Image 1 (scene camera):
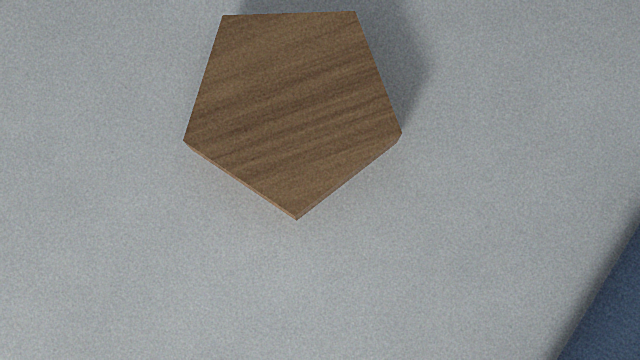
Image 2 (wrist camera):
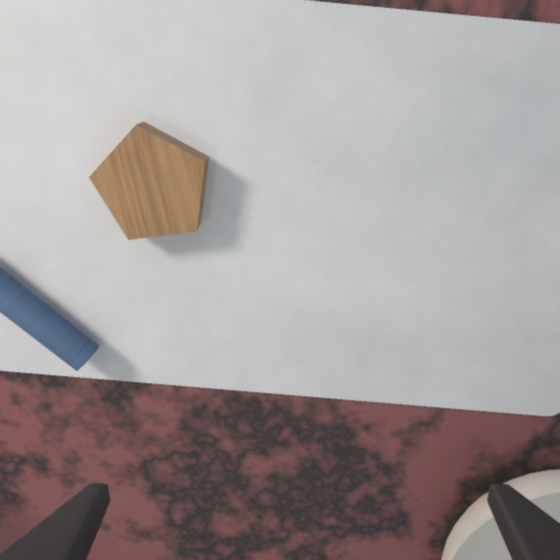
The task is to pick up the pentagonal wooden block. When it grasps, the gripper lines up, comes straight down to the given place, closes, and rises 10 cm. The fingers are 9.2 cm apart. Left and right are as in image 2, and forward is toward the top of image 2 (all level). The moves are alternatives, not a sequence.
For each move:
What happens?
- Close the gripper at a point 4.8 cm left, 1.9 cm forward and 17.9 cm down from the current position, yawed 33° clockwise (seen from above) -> A finger hits the pentagonal wooden block on the way in.
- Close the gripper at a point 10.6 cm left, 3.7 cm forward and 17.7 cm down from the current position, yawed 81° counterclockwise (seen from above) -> It slips out as the fingers close.
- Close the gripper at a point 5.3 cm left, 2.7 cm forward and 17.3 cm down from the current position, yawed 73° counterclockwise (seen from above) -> It's held firmly, and lifts cleanly.
